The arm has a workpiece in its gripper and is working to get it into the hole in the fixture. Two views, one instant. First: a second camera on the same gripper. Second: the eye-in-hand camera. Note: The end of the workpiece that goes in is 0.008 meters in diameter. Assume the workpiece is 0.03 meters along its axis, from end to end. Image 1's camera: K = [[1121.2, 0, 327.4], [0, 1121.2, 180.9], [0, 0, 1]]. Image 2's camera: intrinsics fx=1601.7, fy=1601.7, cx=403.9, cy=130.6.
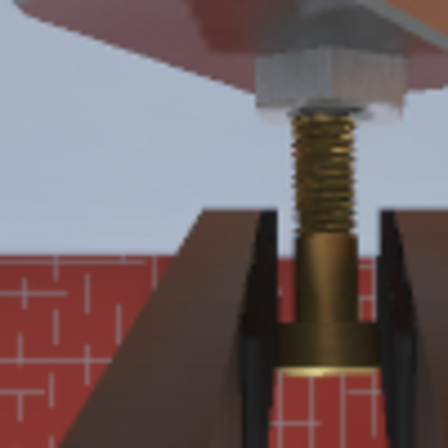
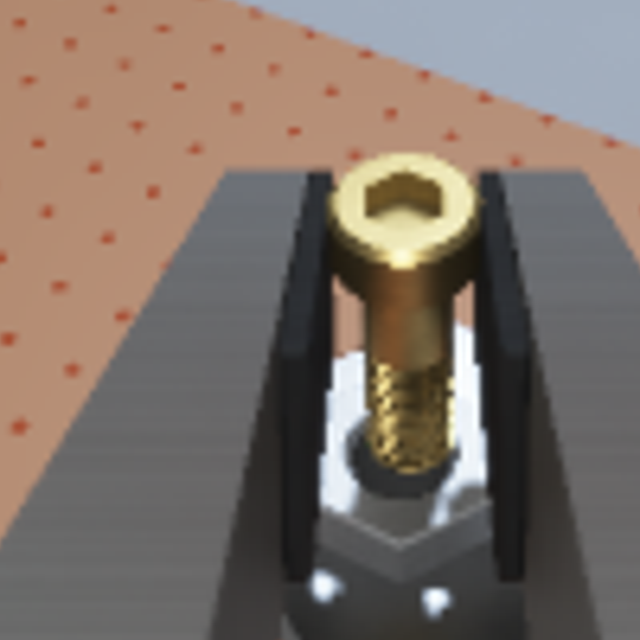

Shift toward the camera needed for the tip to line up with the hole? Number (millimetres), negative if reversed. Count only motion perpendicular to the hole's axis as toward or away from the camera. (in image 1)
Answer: +1
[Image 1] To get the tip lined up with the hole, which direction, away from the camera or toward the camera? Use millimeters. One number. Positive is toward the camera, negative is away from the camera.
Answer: +1
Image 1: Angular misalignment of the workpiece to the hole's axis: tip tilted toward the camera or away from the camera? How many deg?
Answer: 0°
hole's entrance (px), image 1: [330, 115]
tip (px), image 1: [323, 119]
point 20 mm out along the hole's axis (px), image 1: [330, 283]
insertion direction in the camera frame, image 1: [0.00, -0.99, 0.15]
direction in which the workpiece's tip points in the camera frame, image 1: [-0.02, -0.99, 0.14]
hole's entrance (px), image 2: [400, 451]
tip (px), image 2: [410, 439]
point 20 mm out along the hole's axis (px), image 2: [400, 302]
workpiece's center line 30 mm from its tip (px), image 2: [404, 201]
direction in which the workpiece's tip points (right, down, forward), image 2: [0.02, 0.75, 0.66]
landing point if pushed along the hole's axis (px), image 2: [410, 440]
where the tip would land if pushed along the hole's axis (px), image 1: [323, 117]
